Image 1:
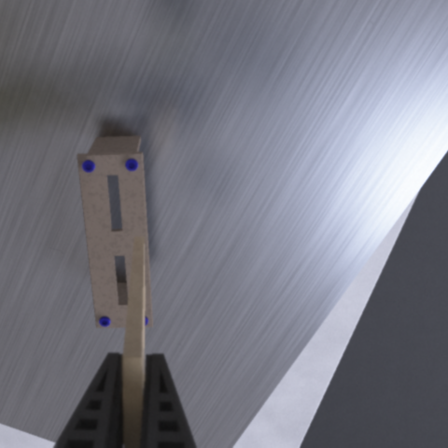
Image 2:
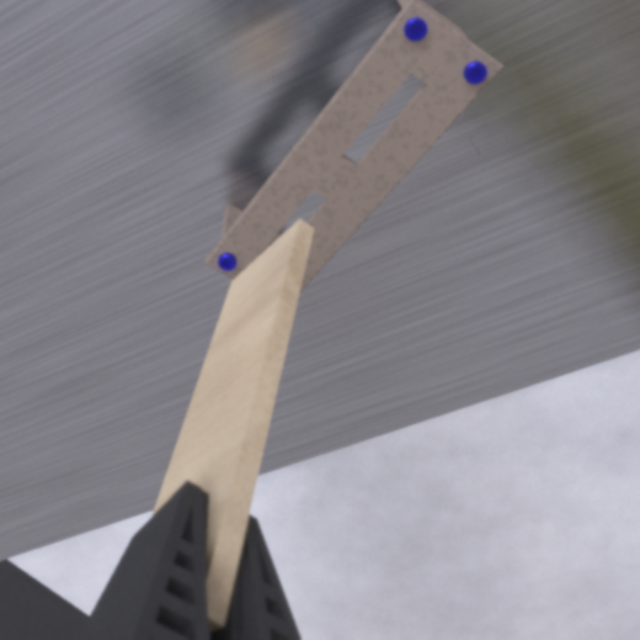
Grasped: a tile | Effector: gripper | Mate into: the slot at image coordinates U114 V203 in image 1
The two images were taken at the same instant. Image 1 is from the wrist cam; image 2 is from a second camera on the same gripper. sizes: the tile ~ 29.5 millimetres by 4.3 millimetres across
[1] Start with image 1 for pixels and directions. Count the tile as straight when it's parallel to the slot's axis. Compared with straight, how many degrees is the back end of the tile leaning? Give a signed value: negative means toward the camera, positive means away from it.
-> -12°
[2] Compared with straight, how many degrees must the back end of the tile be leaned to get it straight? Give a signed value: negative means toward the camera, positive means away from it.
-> +12°
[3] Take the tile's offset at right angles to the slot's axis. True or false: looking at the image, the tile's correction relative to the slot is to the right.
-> False
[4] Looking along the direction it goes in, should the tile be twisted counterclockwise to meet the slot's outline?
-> Yes.
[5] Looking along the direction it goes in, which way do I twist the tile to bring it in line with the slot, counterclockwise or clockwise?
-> Twist it 2° counterclockwise.
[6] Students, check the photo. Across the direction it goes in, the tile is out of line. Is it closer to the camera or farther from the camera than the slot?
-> Farther
